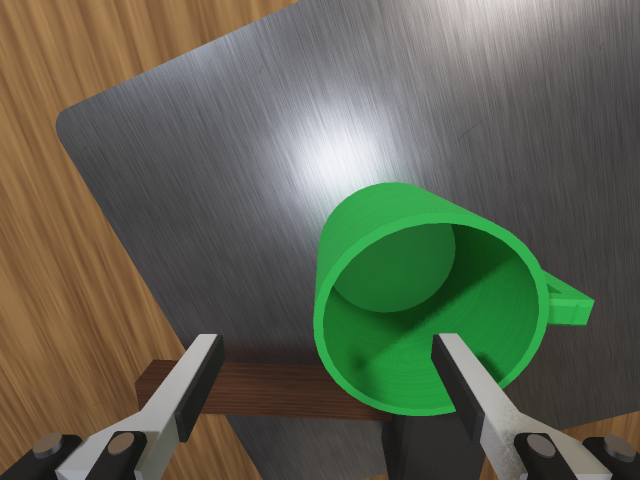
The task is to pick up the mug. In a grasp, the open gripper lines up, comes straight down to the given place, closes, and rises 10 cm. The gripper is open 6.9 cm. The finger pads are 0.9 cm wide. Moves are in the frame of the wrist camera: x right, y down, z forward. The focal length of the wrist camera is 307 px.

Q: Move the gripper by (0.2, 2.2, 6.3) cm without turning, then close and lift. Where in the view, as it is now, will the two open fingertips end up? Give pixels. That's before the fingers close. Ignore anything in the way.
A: (265, 346) and (393, 346)

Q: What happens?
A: A finger hits the mug on the way in.
